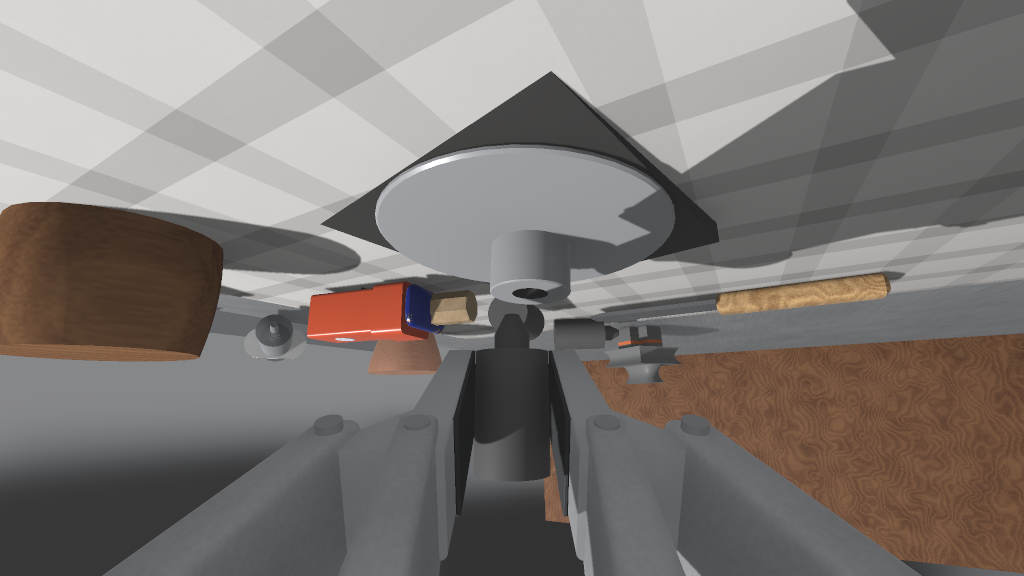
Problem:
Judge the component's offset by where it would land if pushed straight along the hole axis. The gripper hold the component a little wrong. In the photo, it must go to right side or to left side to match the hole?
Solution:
Right side
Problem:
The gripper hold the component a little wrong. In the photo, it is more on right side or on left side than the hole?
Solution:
Left side
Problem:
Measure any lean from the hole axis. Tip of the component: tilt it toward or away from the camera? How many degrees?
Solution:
Away, 3°
